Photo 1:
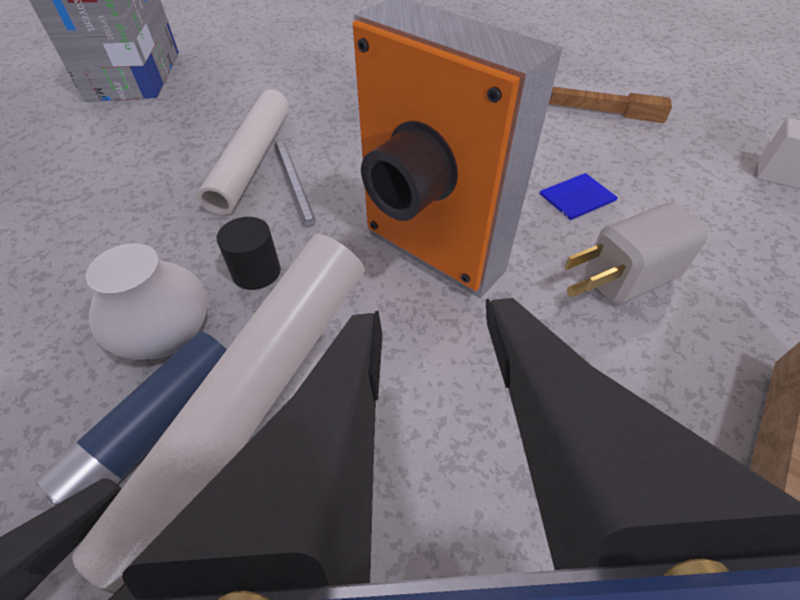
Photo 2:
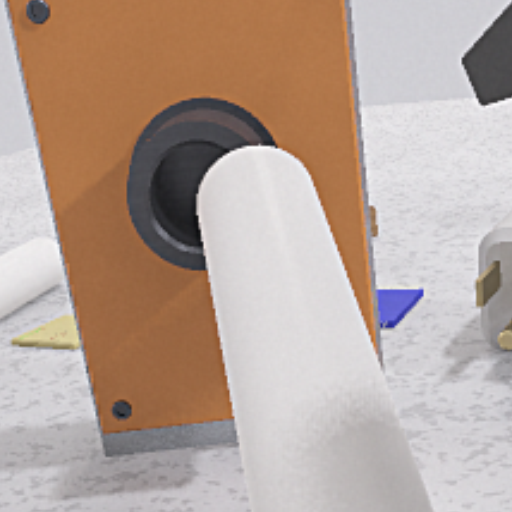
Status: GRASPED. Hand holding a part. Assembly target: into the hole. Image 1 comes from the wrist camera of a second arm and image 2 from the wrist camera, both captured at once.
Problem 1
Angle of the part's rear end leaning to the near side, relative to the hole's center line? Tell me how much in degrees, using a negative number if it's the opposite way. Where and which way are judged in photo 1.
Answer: -8

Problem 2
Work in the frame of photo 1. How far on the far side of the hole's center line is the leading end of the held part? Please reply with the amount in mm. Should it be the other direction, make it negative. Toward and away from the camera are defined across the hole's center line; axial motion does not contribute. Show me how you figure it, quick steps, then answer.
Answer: Leading end at (338, 254), hole at (389, 187)
Gap along the axis ≈ 36.7 mm
Pushed straight in, it lands at (417, 192)
Its miss has a component of 20.3 px to the near side
Scale that way ≈ 1.84 px/mm
Offset = 20.3 / 1.84 = 11.0 mm
=> -11.0
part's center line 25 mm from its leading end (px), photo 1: (287, 325)
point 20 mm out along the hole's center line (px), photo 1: (348, 217)
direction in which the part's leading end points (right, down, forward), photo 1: [0.52, -0.80, 0.30]
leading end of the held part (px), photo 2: (256, 203)
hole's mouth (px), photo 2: (199, 197)
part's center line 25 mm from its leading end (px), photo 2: (279, 286)
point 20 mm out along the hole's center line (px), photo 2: (189, 220)
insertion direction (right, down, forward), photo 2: [0.01, -0.46, 0.89]
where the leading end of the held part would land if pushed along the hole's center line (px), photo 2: (263, 165)

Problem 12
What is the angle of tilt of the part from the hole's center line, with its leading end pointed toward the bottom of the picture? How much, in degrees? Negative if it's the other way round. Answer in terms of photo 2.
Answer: -15

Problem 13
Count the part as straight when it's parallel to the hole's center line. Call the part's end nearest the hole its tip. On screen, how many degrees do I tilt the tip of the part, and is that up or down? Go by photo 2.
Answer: 15°, down

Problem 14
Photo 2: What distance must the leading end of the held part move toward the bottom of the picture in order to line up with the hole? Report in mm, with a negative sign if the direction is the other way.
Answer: 5.7
